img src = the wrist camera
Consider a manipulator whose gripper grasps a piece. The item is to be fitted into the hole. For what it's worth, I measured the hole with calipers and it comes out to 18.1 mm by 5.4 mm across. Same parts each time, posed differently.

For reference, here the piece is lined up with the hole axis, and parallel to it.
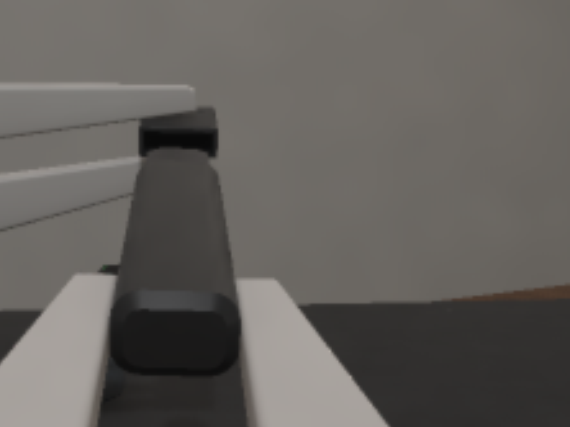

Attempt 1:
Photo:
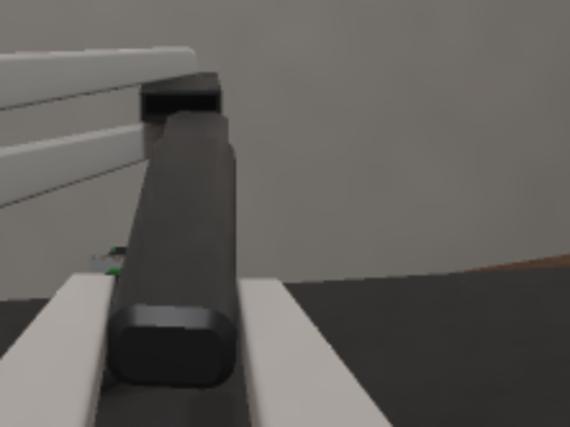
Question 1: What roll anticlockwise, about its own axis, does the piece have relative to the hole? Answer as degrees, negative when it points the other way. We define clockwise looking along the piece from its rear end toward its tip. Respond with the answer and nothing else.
-2

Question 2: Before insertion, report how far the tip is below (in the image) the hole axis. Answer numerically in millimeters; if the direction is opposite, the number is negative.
1

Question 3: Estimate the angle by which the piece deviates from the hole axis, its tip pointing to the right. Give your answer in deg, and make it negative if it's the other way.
3

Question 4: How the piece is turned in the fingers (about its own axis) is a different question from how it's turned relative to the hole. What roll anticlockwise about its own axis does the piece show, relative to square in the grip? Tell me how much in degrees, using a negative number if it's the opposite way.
0

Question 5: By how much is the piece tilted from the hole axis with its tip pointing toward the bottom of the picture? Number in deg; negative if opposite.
-5
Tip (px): (198,113)
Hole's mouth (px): (180,106)

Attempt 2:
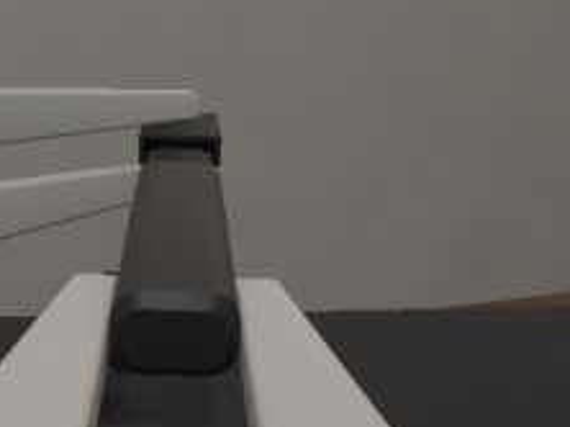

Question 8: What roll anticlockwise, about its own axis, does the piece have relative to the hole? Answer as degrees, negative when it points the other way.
0

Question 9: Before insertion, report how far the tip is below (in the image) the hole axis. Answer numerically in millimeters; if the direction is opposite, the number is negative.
0

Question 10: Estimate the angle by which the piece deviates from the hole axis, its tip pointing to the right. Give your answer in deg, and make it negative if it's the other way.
0

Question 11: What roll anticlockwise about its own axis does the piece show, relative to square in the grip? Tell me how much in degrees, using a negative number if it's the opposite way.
0

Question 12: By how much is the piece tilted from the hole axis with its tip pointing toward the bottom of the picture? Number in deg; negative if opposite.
0
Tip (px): (179,150)
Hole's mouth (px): (179,150)

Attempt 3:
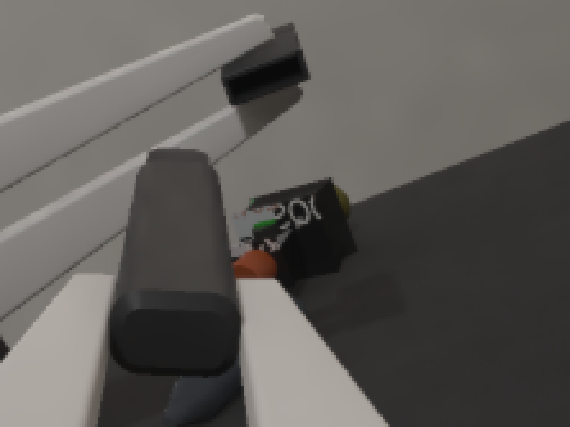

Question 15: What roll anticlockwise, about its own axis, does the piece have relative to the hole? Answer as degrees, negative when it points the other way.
-23

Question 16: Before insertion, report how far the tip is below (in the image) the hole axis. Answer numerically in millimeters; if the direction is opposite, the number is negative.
18

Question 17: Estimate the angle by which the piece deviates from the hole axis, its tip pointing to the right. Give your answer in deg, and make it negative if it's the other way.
-2

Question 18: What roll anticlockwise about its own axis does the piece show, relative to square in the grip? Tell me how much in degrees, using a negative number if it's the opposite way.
-1

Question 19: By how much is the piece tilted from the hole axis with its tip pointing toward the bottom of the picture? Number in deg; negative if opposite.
6
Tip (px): (178,150)
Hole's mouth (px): (265,78)

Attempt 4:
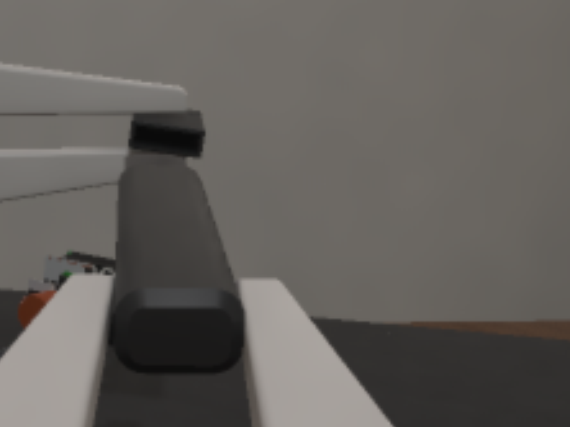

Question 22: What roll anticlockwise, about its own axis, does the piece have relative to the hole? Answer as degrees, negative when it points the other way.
7

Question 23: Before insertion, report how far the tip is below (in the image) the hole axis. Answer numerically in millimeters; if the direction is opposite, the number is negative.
-1

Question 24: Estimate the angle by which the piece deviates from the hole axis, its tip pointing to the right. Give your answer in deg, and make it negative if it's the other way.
-2

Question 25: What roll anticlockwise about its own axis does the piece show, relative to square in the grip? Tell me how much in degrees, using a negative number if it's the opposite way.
0

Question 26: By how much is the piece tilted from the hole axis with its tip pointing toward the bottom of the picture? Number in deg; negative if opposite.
0
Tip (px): (154,156)
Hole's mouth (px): (166,139)

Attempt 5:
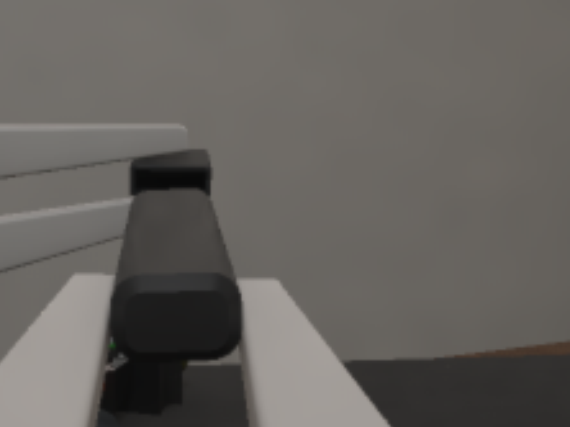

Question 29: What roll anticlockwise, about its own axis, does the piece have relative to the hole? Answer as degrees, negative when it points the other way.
3

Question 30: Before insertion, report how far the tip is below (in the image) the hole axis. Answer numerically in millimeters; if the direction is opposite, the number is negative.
2

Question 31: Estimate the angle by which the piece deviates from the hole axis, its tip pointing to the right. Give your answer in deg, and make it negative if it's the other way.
-1

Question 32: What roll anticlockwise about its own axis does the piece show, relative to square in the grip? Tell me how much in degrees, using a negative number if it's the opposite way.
4

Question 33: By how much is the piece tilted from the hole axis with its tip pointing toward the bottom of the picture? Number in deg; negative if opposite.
2
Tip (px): (170,191)
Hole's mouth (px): (170,181)

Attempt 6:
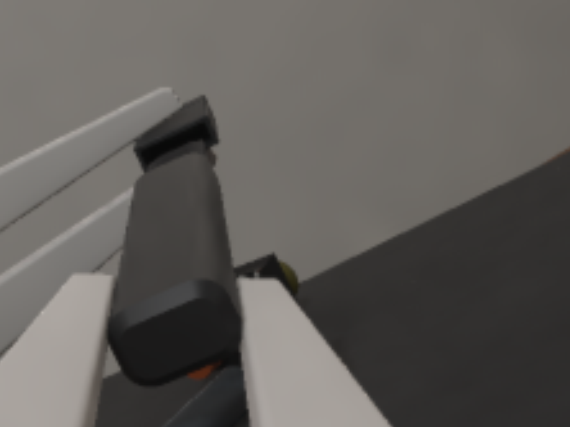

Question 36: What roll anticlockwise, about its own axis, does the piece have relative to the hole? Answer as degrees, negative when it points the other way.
0

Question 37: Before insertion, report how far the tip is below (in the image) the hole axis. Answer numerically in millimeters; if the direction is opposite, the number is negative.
1

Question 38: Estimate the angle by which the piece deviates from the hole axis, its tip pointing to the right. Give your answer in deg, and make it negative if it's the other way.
0

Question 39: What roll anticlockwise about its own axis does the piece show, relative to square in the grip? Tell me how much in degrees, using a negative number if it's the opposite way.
26

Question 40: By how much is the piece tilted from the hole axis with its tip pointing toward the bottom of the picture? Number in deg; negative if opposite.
0
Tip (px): (177,150)
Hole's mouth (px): (176,145)

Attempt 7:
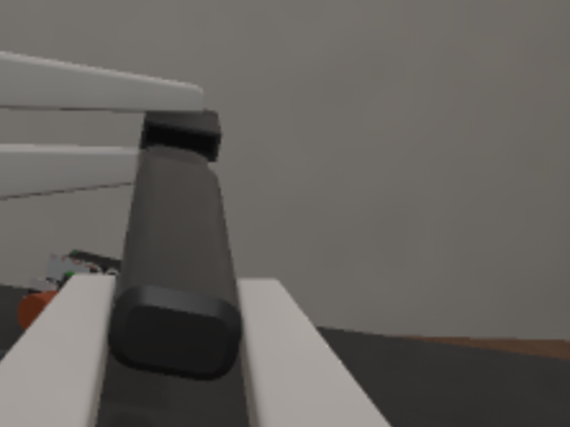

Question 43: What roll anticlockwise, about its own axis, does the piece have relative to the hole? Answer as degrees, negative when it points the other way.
0

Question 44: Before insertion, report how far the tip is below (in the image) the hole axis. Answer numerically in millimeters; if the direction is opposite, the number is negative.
0

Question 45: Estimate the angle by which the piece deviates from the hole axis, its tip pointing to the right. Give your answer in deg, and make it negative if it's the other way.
0

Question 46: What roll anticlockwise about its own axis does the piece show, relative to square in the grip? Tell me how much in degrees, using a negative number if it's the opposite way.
-9

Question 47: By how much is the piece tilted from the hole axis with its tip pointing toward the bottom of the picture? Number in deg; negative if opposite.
0
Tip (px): (176,150)
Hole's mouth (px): (180,140)
